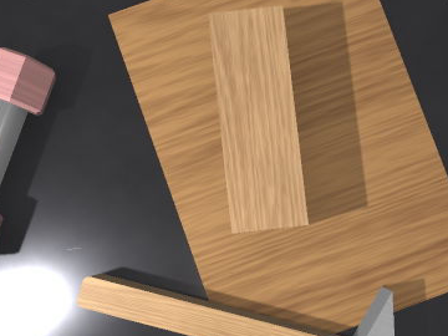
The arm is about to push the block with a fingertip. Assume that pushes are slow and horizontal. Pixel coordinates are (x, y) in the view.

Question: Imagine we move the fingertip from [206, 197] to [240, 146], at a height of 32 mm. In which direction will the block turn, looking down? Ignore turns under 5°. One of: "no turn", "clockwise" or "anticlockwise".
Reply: anticlockwise
